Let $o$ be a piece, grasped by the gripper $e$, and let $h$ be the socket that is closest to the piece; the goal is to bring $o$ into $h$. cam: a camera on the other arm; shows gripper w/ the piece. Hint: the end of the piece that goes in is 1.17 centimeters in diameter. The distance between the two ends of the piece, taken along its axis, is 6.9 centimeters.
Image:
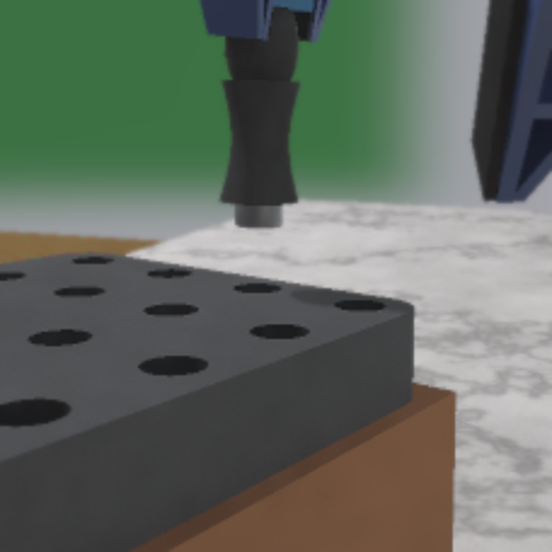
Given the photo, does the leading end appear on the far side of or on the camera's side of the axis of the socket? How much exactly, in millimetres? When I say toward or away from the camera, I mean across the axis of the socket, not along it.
Unclear from this view: somewhere between 3 mm to the camera's side and 9 mm to the far side. A closer look or another angle would help.
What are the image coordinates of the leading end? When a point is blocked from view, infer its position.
(258, 225)
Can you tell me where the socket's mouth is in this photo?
(257, 288)
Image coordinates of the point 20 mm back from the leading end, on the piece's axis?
(260, 143)
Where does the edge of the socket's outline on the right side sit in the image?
(281, 288)
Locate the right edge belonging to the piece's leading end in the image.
(281, 225)
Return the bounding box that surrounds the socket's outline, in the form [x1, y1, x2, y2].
[233, 283, 281, 293]
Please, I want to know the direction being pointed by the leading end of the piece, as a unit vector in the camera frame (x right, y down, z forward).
[-0.02, 1.00, 0.03]
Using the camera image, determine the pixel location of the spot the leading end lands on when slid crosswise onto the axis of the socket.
(258, 225)
